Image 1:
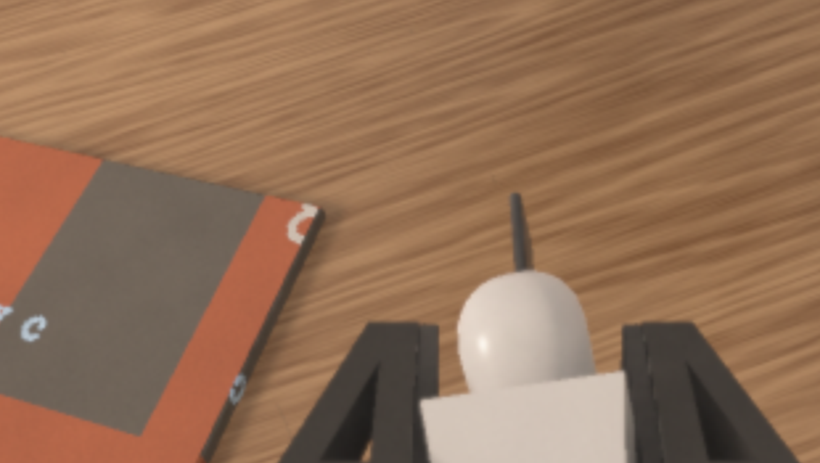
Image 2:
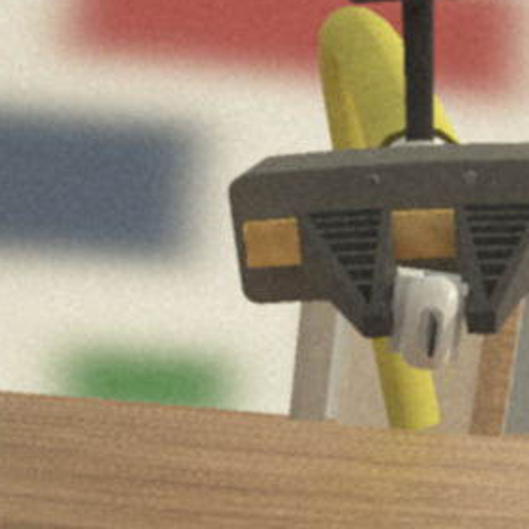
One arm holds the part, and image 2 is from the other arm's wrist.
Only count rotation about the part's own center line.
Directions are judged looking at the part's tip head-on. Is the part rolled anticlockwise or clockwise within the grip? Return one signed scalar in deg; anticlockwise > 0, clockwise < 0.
-10
